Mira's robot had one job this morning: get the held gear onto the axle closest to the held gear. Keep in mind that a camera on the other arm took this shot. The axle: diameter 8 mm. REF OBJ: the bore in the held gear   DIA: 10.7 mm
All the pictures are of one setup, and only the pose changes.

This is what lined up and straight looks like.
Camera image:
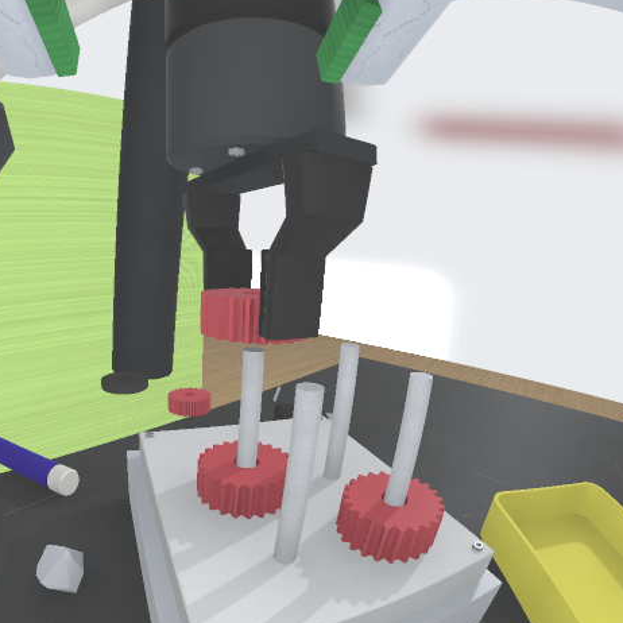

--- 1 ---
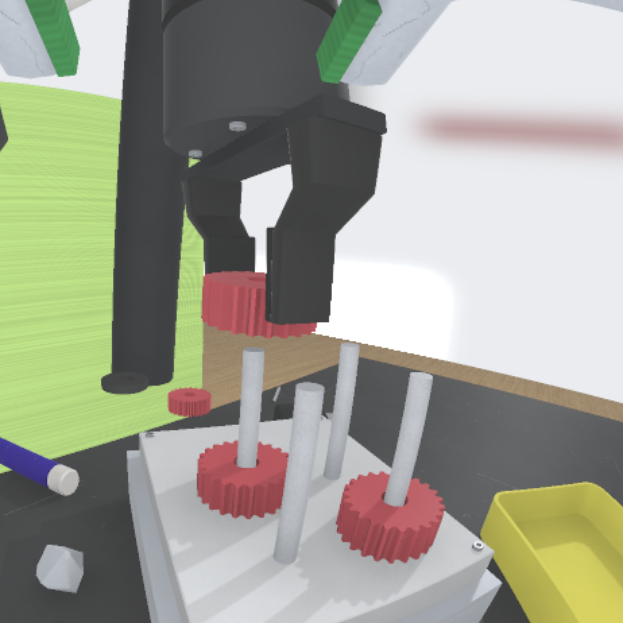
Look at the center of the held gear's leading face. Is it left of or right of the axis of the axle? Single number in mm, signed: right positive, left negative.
1.4

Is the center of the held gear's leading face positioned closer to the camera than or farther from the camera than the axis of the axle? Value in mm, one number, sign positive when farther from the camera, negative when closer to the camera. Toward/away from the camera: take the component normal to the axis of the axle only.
-8.2
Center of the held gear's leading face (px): [259, 321]

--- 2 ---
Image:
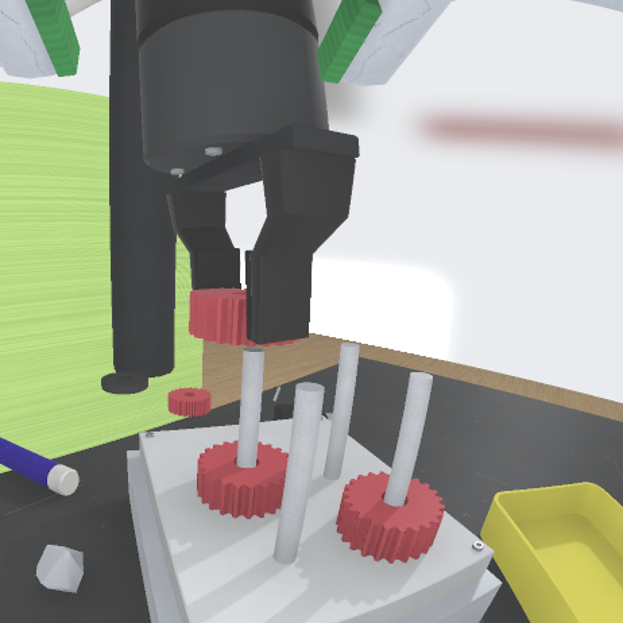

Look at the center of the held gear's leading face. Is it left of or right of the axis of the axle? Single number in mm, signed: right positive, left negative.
-3.7

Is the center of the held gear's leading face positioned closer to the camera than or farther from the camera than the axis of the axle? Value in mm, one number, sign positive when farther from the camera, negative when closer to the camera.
-3.4
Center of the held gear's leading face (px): [244, 333]

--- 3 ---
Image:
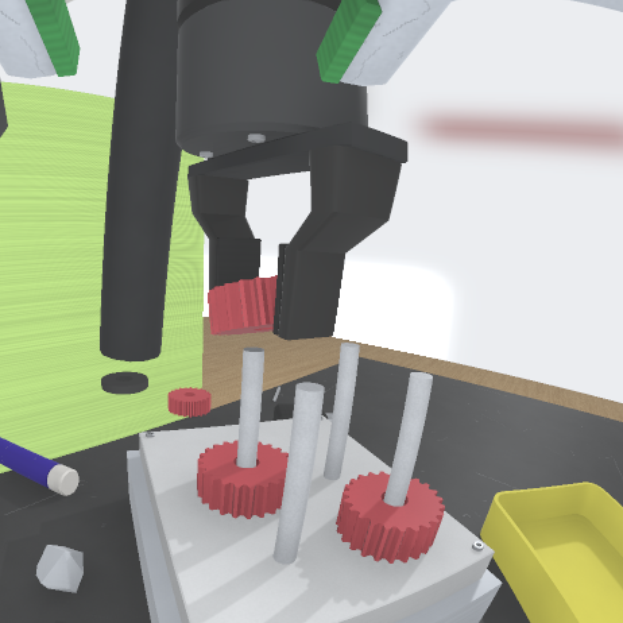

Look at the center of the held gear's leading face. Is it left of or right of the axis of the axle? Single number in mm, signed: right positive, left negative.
4.9

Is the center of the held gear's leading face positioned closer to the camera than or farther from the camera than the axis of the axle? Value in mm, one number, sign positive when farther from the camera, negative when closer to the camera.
-7.8
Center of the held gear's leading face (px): [268, 328]

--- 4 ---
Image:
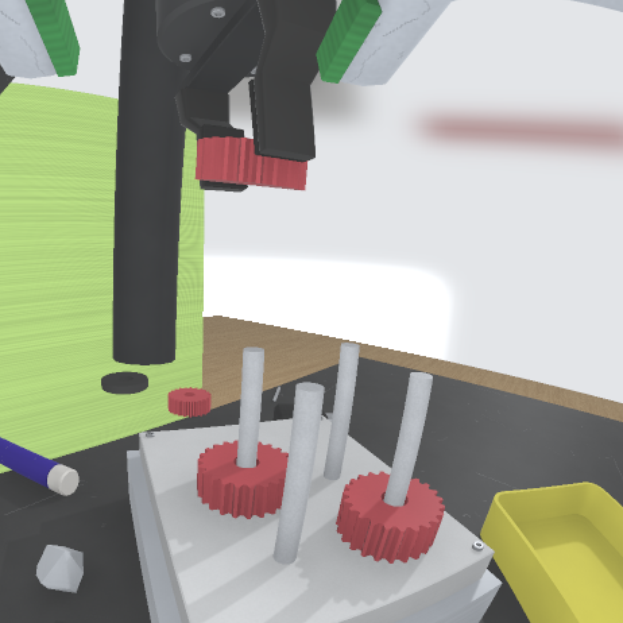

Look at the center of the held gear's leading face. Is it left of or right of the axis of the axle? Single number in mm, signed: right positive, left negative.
-2.7

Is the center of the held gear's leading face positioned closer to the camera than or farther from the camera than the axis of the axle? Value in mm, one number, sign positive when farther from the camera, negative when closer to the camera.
2.7
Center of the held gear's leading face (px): [250, 183]

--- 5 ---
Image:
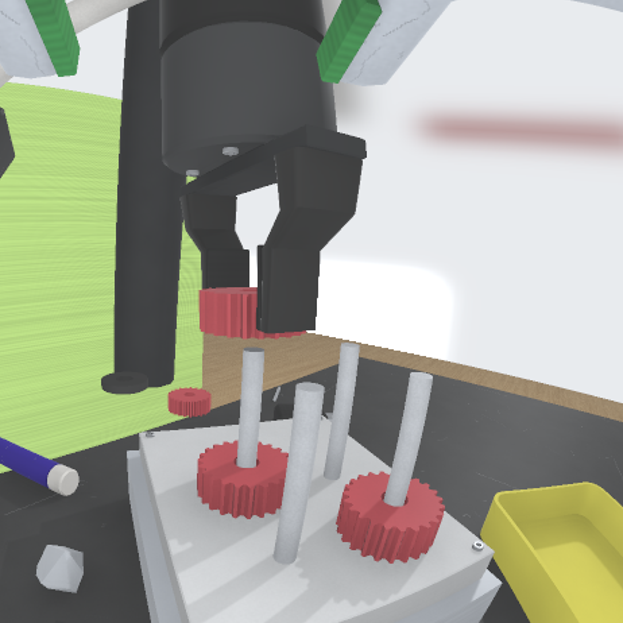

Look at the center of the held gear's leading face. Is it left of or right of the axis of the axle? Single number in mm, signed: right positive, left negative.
-0.7

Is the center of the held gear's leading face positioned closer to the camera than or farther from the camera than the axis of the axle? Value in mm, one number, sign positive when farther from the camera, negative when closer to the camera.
2.2
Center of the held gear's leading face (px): [253, 329]
